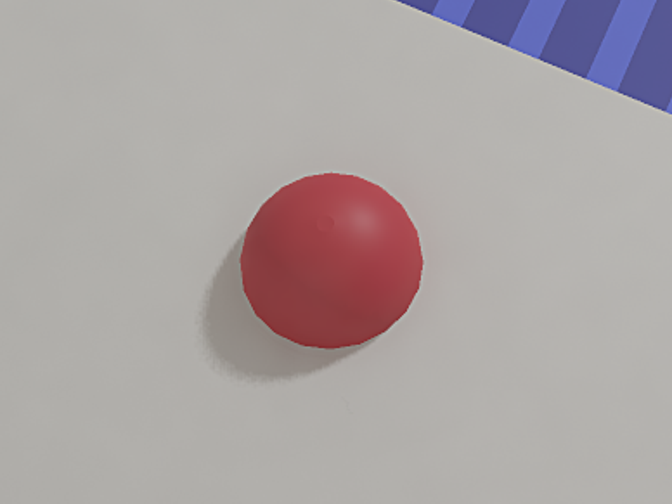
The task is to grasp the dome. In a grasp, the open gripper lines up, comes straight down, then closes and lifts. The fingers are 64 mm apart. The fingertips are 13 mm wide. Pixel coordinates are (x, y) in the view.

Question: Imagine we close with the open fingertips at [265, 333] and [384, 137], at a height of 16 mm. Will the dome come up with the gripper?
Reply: No
